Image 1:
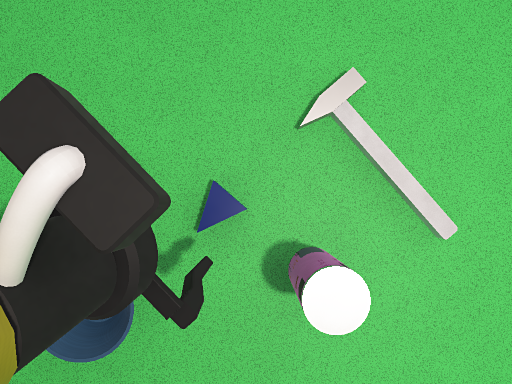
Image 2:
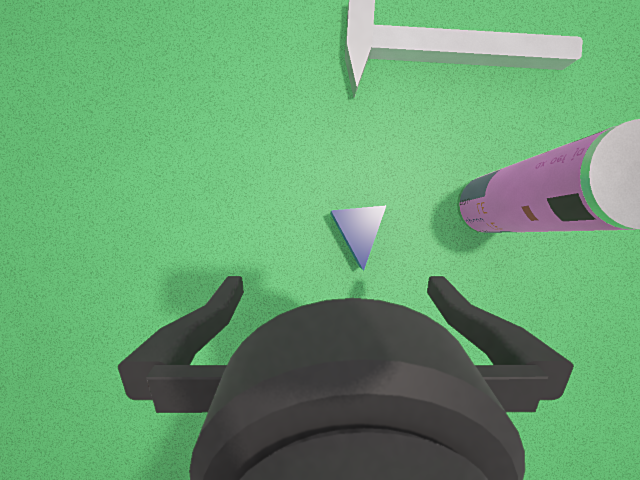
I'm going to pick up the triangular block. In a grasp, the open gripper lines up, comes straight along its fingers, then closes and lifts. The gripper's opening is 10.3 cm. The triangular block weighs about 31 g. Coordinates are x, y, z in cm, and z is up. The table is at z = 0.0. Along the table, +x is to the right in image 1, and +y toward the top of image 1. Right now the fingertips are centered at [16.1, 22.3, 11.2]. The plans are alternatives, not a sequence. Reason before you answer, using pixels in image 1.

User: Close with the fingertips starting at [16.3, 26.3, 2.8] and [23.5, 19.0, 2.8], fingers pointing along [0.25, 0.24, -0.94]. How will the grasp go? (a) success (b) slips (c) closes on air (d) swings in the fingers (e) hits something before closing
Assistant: Open fingertips: [181, 173] and [249, 244]
Their height above the table: 2.8 cm
Way in: clear.
The fingers overlap it by 0.1 cm from their tips.
They meet a corner or a slope.
That's too steep for friction to hold.
Answer: b

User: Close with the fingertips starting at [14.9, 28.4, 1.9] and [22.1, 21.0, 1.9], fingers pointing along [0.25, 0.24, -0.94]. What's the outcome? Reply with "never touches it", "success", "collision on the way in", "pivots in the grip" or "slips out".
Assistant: Open fingertips: [170, 155] and [236, 224]
Their height above the table: 1.9 cm
Way in: clear.
The fingers overlap it by 1.1 cm from their tips.
Width at the pads: 3.6 cm
Once gripped, the pads press on it about 25° from head-on.
Weight: about 31 g
Center of mass: [220, 207]
The pads can hold that.
Answer: success

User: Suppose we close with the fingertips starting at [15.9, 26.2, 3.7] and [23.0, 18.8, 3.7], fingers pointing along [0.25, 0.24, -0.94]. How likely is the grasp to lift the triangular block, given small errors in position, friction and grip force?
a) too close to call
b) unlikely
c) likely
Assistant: Open fingertips: [175, 174] and [244, 246]
Their height above the table: 3.7 cm
Way in: clear.
Between the pads: nothing. They close 0.8 cm short of it.
Answer: b

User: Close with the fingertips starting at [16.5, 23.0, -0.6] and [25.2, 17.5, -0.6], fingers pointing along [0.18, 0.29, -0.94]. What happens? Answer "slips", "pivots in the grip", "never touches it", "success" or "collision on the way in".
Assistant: Open fingertips: [188, 205] and [264, 253]
Their height above the table: -0.6 cm
Way in: a finger hits the table at [266, 264].
Answer: collision on the way in
